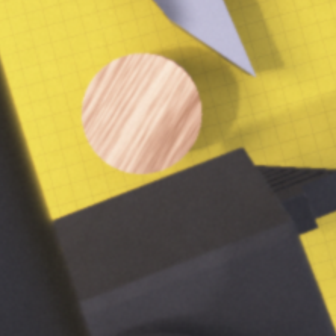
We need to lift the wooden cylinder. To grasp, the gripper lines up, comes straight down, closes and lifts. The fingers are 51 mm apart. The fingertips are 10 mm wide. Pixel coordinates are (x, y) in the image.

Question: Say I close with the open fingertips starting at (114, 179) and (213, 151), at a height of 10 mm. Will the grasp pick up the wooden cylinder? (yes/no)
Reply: no
